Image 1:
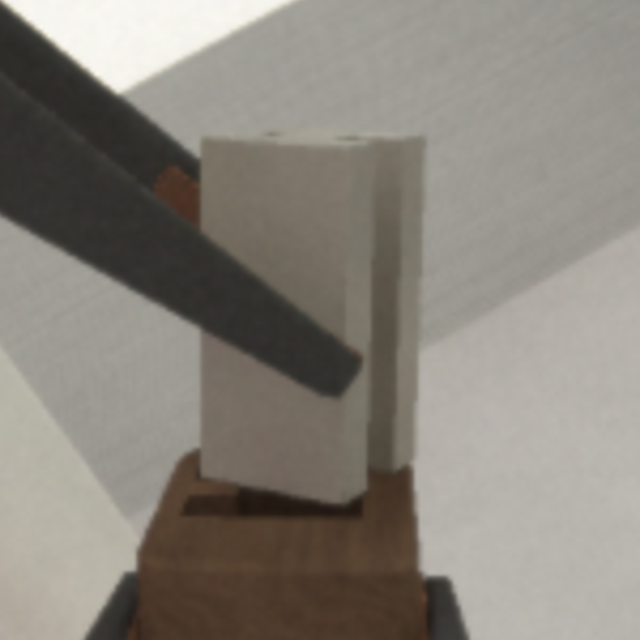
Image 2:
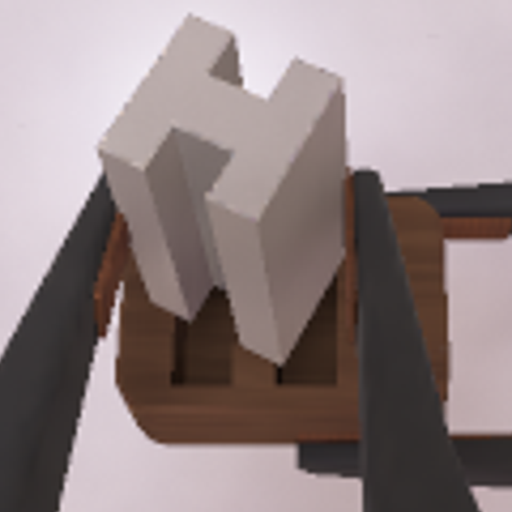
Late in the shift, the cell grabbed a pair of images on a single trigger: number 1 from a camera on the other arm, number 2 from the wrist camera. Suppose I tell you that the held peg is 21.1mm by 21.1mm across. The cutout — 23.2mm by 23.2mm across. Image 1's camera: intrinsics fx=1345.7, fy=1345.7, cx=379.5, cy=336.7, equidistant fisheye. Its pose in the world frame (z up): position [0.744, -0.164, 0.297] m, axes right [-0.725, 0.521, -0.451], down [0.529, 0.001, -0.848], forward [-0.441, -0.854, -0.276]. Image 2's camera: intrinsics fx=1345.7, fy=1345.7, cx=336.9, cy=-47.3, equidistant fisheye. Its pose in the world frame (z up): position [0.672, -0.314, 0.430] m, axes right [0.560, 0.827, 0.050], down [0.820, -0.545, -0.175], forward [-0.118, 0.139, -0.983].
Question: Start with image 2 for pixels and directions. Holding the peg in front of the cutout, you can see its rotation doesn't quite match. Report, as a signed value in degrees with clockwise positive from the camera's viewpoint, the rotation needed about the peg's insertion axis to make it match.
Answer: -27 degrees
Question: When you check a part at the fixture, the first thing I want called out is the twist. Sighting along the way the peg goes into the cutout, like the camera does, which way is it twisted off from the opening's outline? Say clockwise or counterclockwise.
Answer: clockwise
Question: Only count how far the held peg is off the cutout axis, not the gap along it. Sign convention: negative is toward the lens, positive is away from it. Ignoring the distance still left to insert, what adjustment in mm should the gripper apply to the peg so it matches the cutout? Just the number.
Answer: -4
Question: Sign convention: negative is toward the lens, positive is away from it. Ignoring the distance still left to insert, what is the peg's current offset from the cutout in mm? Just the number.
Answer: 4
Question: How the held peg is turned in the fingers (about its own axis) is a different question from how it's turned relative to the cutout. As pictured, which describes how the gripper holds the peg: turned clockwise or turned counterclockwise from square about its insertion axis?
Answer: It's held turned clockwise from square.
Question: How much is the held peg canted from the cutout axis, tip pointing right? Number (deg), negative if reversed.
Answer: -1
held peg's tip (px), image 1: (310, 470)
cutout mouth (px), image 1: (276, 488)
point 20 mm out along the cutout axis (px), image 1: (275, 343)
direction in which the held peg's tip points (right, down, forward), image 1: [-0.03, 0.97, 0.23]
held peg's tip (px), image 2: (252, 274)
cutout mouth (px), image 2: (255, 310)
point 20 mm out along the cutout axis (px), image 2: (241, 252)
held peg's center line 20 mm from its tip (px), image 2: (239, 210)
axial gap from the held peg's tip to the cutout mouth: 3 mm
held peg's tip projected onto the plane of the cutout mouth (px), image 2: (254, 281)
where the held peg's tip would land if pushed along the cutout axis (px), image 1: (310, 488)
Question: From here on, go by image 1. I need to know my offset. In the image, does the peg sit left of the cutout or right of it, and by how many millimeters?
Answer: Right of it, 5 mm
